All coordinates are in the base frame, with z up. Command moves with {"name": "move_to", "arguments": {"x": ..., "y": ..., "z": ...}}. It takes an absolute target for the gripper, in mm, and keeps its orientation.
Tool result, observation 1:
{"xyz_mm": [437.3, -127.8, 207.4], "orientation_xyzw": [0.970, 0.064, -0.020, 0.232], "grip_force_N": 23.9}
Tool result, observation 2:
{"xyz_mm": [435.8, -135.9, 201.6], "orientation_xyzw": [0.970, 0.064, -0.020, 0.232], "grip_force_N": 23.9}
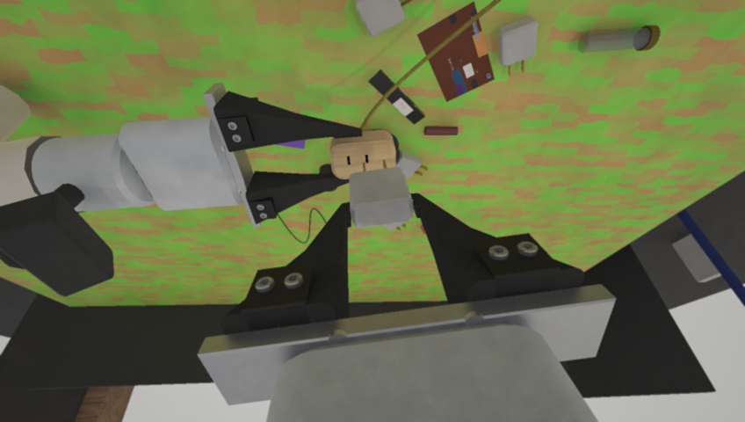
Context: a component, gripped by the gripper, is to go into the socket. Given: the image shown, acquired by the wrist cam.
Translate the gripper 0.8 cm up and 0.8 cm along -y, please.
{"name": "move_to", "arguments": {"x": 435.8, "y": -143.9, "z": 209.6}}
